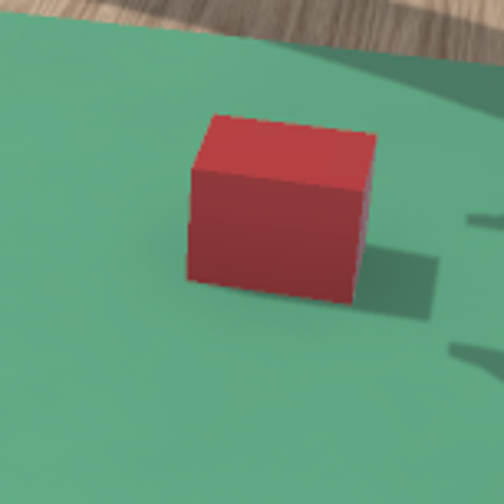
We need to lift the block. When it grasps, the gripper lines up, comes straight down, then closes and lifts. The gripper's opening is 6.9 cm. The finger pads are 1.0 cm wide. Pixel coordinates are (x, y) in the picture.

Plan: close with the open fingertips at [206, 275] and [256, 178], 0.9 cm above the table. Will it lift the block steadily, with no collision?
Yes.
